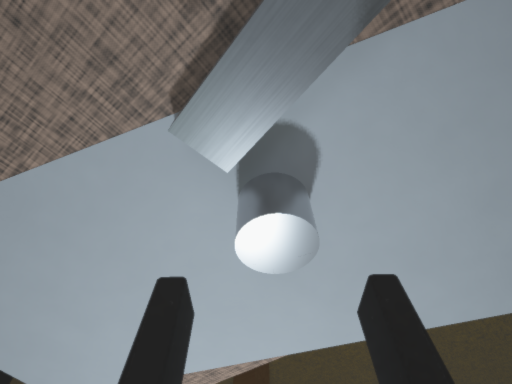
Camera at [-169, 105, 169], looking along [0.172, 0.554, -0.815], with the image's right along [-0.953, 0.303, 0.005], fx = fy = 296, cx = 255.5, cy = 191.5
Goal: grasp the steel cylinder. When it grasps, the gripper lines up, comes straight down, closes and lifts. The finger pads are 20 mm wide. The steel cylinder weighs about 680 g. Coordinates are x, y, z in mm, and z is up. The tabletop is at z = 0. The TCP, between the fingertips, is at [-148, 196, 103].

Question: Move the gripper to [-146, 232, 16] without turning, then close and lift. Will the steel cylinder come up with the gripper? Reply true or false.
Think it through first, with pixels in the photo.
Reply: Open fingertips: [233, 216] and [325, 215]
Their height above the table: 16 mm
Way in: clear.
The fingers overlap it by 27 mm from their tips.
Width at the pads: 50 mm
Once gripped, the pads press on it head-on.
Weight: about 680 g
Center of mass: [275, 222], 1 mm horizontally from the middle of where it's gripped
The pads can hold that.
Answer: true
